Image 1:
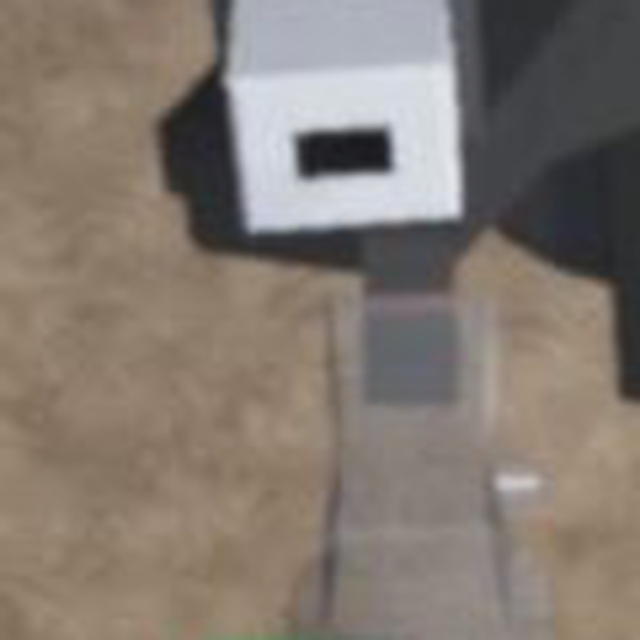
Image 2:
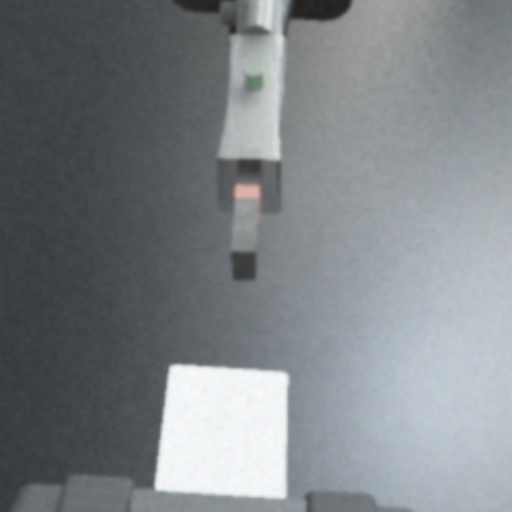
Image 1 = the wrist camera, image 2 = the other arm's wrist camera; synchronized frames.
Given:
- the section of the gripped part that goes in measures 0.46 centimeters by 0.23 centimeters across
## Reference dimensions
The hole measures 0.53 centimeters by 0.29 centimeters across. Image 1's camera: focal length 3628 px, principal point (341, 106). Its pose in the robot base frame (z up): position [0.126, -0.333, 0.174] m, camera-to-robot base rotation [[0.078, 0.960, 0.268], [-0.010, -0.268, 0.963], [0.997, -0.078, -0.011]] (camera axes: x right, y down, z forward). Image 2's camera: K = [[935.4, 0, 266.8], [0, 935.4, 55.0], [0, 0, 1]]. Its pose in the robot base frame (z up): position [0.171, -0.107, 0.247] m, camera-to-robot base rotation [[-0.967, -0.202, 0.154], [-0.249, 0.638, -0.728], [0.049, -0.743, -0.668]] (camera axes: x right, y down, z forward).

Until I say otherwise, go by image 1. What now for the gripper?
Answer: Roll the gripped part 4° counterclockwise, as seen from its rear end. Shift the gripped part 3.5 mm left and 1.1 mm away from the camera. Then guide it straight in.
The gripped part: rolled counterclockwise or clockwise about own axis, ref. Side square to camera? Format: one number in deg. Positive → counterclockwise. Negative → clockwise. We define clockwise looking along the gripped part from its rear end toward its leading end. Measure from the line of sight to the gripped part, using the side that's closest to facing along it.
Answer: 0
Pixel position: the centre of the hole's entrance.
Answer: (343, 152)
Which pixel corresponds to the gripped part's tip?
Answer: (408, 249)
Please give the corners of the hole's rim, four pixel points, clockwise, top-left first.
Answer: (292, 132), (390, 125), (394, 172), (297, 179)
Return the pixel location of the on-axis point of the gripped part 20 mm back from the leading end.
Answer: (413, 469)
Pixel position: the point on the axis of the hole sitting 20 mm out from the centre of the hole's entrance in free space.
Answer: (337, 349)
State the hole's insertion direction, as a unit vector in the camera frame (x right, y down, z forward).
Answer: [0.02, -0.47, 0.88]
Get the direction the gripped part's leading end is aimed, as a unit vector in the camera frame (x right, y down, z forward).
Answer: [0.00, -0.47, 0.88]
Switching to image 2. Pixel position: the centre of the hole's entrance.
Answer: (226, 405)
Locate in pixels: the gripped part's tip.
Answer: (244, 266)
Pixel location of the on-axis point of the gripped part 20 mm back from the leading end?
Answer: (253, 116)
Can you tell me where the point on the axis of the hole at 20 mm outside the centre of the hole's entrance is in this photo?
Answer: (239, 223)
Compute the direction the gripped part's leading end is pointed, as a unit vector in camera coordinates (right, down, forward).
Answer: [-0.03, 0.64, -0.76]
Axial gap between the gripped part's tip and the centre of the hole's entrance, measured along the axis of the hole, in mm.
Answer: 12.0 mm
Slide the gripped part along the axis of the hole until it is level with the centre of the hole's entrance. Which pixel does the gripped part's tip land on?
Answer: (236, 383)
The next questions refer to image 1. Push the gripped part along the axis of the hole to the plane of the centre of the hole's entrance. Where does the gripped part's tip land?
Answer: (408, 136)
